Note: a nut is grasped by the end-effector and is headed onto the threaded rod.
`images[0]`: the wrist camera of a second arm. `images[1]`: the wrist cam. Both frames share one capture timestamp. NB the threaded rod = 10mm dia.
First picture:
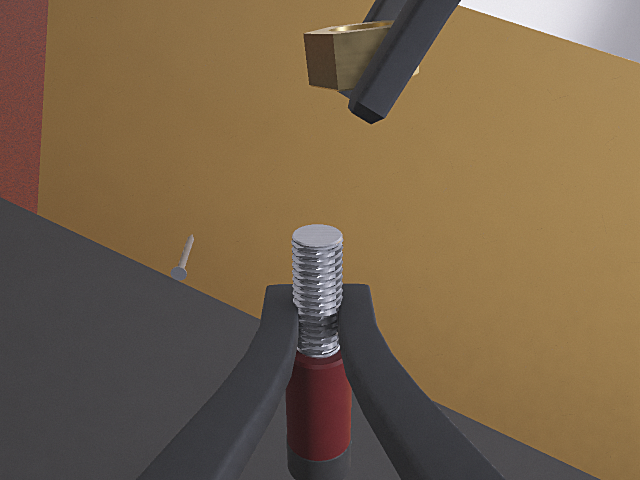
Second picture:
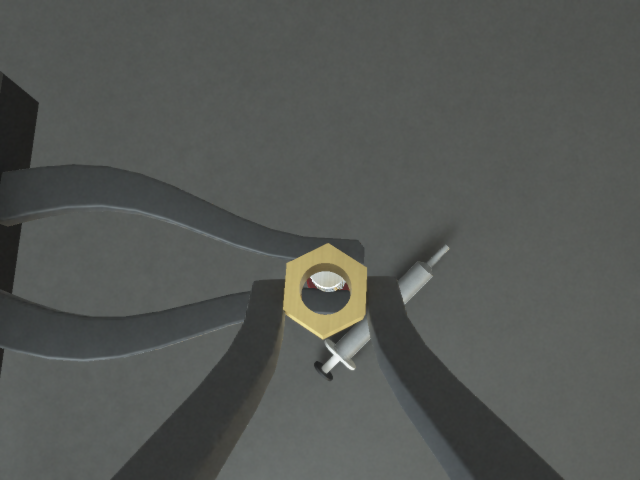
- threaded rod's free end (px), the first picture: [317, 234]
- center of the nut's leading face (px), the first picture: [364, 80]
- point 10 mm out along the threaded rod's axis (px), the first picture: [316, 184]
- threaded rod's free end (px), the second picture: [327, 270]
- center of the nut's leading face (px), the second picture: [325, 295]
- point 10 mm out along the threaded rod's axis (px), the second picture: [326, 266]
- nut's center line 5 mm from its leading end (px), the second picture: [325, 291]
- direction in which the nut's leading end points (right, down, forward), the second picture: [0.01, 0.25, 0.97]
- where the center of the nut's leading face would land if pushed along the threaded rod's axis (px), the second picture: [328, 301]
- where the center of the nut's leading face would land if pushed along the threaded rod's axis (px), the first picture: [359, 232]
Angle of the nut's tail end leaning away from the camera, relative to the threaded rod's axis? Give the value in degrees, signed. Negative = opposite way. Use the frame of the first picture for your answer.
+1
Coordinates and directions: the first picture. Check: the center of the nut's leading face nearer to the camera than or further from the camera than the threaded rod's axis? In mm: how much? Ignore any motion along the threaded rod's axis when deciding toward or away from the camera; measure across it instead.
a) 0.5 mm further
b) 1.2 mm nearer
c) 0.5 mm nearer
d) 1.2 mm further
d
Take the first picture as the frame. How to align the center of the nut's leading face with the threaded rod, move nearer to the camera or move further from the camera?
nearer
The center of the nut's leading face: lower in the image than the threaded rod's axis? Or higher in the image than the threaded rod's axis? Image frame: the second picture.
lower
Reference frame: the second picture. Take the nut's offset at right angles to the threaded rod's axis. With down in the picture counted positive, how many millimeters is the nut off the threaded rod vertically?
8.1 mm
